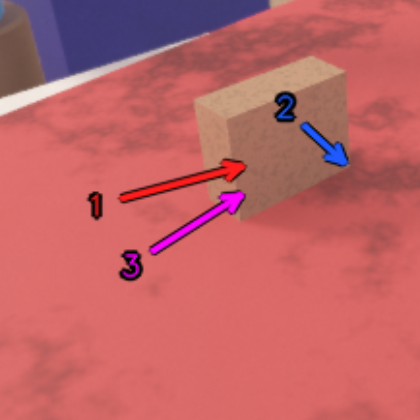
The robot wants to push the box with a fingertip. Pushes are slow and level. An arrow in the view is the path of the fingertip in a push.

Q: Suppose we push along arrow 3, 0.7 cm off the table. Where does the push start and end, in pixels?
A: From (153, 250) to (240, 195)

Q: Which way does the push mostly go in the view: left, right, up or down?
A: right

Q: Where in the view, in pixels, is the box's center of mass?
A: (277, 135)

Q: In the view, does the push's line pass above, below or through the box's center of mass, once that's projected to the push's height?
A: Through it

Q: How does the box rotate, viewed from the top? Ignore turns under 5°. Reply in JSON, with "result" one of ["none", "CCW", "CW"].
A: {"result": "none"}
